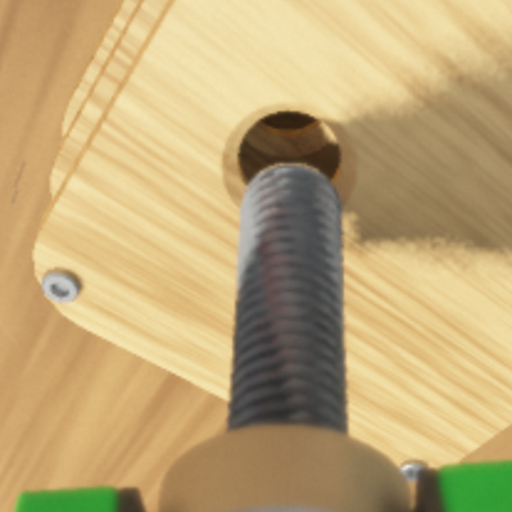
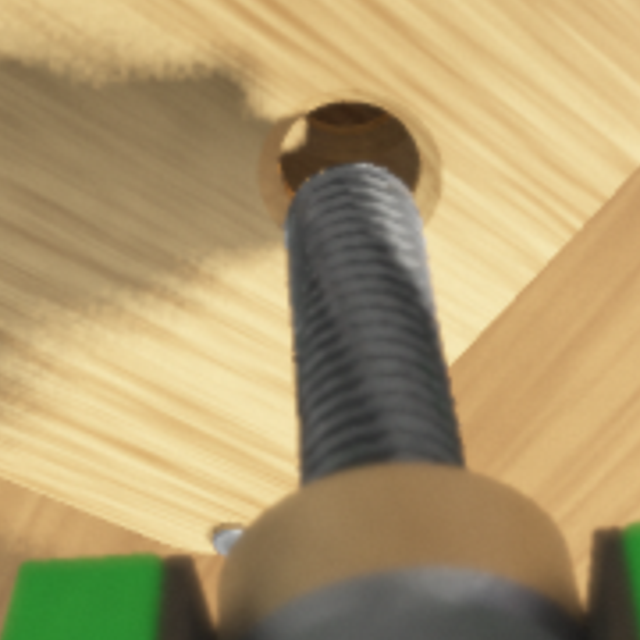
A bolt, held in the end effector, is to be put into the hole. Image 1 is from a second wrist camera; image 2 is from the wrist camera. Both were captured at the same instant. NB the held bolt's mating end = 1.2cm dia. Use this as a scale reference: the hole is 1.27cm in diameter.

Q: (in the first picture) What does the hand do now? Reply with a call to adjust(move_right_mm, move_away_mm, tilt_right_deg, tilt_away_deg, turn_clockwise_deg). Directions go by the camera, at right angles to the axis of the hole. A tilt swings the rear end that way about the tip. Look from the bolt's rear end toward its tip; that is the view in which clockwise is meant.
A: adjust(-0.1, -0.1, 2, -2, 0)
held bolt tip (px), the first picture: (291, 206)
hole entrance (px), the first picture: (289, 170)
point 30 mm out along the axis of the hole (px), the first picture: (294, 343)
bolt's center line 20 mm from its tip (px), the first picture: (289, 329)
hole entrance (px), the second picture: (351, 179)
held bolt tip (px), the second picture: (353, 224)
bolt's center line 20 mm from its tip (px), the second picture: (370, 373)
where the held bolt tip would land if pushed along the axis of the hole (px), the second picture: (350, 178)
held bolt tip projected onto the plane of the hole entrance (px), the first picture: (290, 171)
